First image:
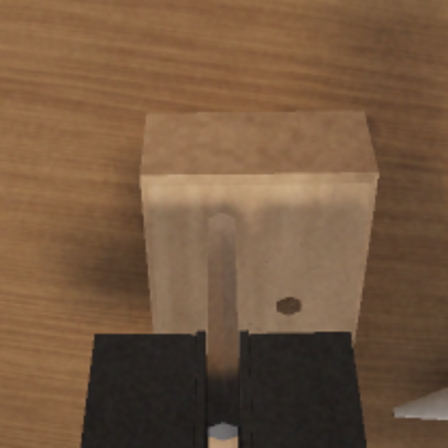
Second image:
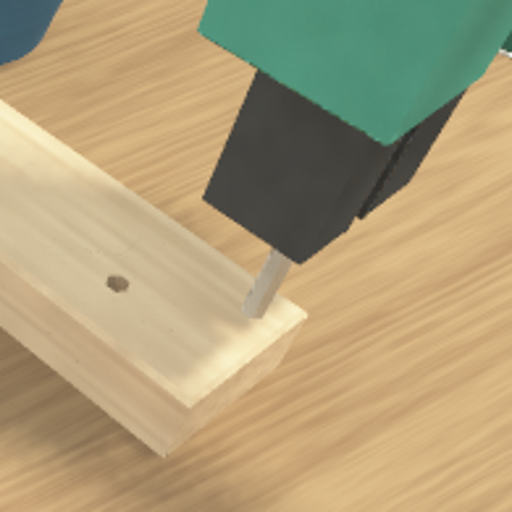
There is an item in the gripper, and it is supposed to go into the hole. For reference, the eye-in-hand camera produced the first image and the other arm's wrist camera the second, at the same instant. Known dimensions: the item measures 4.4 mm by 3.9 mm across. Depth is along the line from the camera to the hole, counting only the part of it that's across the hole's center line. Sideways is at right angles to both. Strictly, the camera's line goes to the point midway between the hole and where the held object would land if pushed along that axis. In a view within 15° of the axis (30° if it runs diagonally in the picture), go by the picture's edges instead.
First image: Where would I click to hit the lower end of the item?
(221, 222)
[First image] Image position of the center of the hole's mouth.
(289, 306)
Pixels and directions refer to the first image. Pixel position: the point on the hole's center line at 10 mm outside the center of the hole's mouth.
(292, 352)
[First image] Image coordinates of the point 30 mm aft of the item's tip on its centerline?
(223, 386)
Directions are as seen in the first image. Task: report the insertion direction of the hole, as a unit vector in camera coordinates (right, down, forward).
[0.01, -0.56, 0.83]
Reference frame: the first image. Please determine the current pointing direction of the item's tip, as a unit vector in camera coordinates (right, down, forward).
[0.01, -0.56, 0.83]
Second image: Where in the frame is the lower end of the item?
(252, 311)
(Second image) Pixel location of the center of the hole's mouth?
(117, 283)
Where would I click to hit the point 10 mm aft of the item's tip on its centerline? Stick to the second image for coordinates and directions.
(272, 274)
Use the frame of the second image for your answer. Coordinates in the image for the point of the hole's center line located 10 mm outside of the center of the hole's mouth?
(132, 246)
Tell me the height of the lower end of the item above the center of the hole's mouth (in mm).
2.9 mm
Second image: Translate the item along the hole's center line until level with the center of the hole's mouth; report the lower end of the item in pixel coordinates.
(246, 322)
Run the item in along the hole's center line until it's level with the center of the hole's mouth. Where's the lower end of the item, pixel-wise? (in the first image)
(221, 209)
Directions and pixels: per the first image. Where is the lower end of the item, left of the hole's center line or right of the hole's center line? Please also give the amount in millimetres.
left, 9.8 mm
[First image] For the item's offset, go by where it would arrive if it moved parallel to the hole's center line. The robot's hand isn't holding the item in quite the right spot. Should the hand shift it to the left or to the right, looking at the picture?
It should shift it to the right.
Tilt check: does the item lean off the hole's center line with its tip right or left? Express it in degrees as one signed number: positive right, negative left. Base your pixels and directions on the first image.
0
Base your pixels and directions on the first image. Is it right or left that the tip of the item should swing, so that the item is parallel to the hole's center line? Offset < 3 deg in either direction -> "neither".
neither
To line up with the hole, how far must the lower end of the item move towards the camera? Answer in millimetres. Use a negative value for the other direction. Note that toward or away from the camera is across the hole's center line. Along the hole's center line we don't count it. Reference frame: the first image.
-22.2
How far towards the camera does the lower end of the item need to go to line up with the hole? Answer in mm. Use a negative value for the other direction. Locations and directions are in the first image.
-22.2
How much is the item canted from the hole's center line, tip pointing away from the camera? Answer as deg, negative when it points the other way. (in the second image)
0
